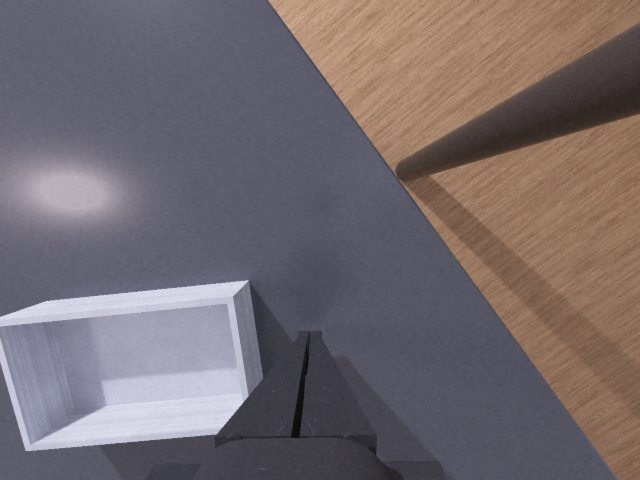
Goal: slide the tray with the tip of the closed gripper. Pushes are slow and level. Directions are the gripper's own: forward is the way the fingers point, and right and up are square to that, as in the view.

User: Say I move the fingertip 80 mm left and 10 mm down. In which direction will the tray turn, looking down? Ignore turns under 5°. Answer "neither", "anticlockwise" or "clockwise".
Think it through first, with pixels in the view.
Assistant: The push goes from [310, 336] to [192, 353].
In the view, it goes mostly left.
The center of mass is at [148, 356]. Projected to the push's height, it's at [144, 359].
The push's line passes through the center of mass.
Pushing left, through the center of mass, slides it with almost no turn.
Answer: neither
